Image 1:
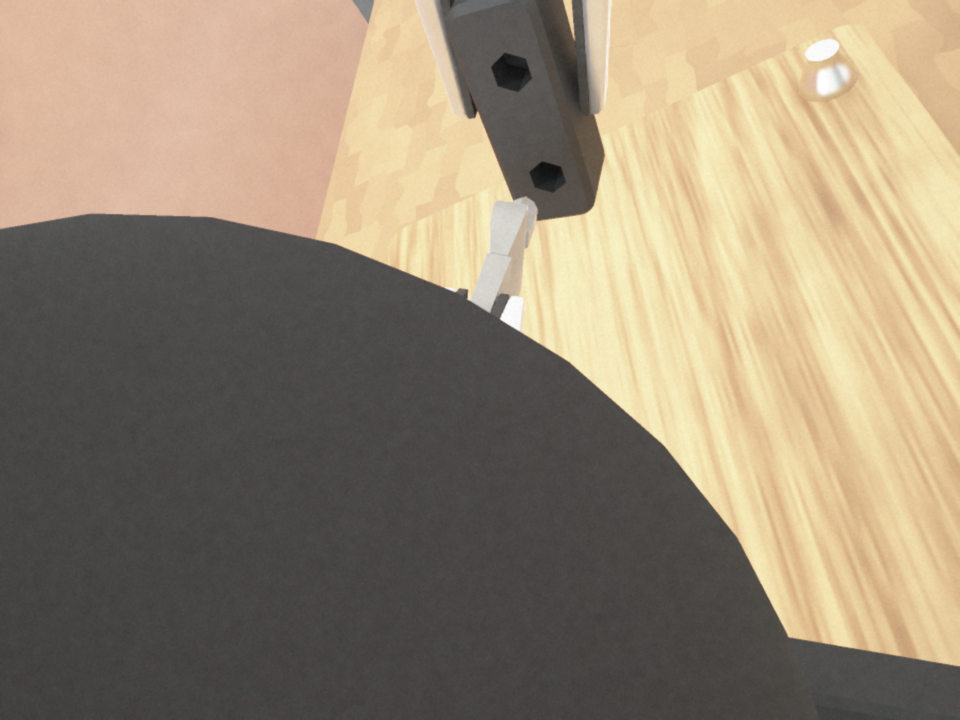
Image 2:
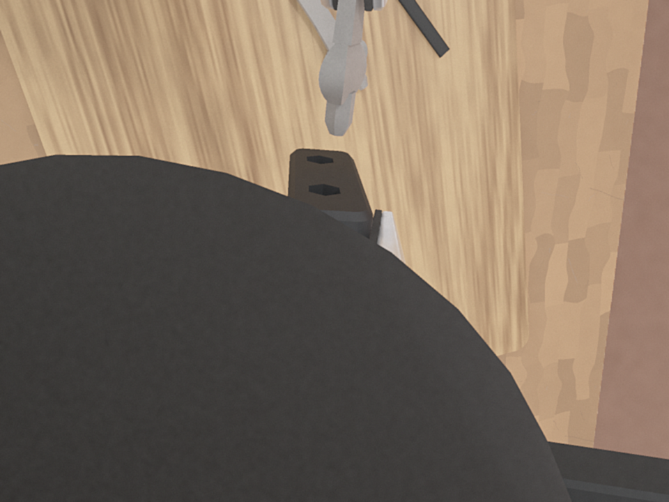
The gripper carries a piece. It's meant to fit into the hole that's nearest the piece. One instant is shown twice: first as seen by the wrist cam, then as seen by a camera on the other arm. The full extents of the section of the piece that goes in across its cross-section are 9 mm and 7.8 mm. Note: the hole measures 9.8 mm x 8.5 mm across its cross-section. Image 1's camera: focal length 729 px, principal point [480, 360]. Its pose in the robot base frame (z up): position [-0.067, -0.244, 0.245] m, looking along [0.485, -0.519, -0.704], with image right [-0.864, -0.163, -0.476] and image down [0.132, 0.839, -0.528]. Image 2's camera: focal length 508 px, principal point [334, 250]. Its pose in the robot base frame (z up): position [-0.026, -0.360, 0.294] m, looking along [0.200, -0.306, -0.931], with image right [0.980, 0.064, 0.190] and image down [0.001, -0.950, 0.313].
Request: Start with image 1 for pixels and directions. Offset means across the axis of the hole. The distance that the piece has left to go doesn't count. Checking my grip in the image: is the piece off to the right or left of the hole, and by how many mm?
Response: Left, 3.4 mm
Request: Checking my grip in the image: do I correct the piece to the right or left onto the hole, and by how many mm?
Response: Right, 3.4 mm
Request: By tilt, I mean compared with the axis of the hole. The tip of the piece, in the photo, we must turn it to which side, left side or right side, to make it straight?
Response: left
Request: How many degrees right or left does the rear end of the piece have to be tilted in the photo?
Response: 2° right.
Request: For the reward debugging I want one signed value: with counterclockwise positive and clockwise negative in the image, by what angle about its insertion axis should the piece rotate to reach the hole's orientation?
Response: 21°
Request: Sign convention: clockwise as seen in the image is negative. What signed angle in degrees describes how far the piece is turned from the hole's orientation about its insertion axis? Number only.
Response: -21
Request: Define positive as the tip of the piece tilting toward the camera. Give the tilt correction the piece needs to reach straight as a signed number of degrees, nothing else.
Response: 2
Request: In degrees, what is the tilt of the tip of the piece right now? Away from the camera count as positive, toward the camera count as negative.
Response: +2°
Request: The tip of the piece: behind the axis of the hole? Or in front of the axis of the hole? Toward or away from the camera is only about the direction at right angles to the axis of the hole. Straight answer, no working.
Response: behind
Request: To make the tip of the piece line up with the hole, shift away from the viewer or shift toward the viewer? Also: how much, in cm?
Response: toward, 0.36 cm
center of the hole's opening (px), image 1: [547, 177]
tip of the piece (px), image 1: [525, 204]
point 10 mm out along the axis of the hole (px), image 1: [540, 201]
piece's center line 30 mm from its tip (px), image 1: [495, 282]
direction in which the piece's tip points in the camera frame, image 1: [0.26, -0.72, 0.65]
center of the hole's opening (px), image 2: [320, 159]
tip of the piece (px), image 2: [337, 134]
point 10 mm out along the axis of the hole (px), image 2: [322, 128]
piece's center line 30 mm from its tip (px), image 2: [348, 32]
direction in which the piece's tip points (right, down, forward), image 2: [-0.11, 0.87, 0.48]
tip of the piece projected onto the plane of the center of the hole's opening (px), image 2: [334, 159]
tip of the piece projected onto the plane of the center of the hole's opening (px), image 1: [531, 184]
